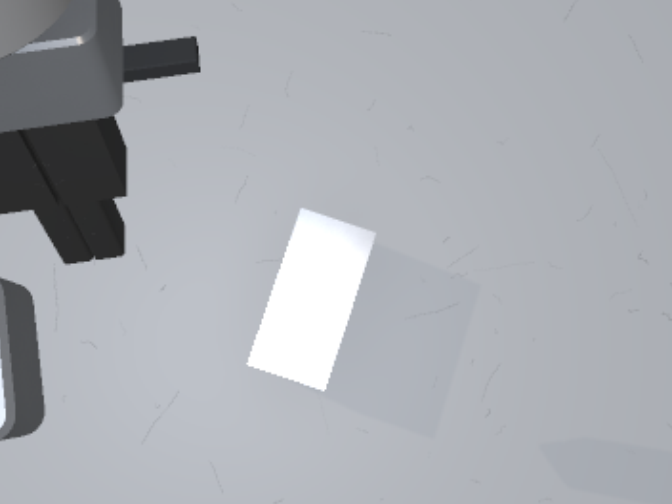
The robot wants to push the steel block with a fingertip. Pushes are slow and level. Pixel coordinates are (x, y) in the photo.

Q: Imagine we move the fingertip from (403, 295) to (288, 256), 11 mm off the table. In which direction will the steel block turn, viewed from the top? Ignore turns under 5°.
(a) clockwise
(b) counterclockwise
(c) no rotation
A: b

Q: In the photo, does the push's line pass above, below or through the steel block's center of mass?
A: Above it

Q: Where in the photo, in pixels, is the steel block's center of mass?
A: (312, 299)
